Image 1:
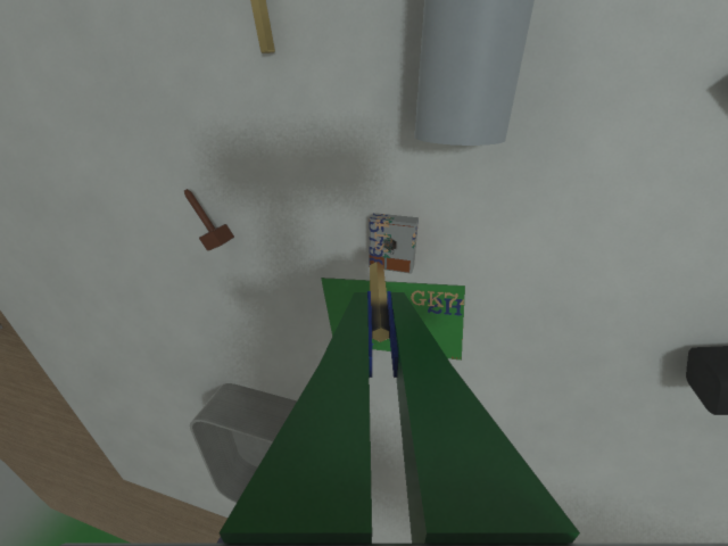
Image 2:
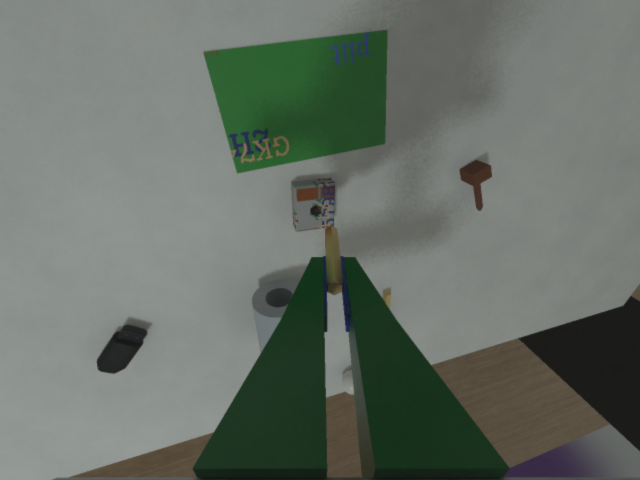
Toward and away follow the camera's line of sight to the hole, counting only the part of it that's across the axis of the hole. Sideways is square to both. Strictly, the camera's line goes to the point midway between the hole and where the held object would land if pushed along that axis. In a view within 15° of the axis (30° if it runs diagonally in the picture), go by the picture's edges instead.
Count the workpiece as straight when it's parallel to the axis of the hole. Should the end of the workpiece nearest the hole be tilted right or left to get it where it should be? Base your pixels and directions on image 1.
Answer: right
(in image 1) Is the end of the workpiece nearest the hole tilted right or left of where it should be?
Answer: left
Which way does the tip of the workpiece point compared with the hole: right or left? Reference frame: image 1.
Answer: Left
